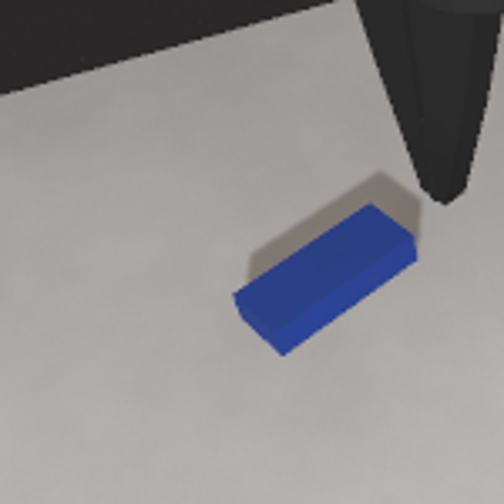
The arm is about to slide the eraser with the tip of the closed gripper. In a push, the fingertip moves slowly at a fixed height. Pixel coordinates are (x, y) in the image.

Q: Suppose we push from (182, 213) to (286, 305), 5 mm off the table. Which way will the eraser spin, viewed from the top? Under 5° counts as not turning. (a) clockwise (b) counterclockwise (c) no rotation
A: b
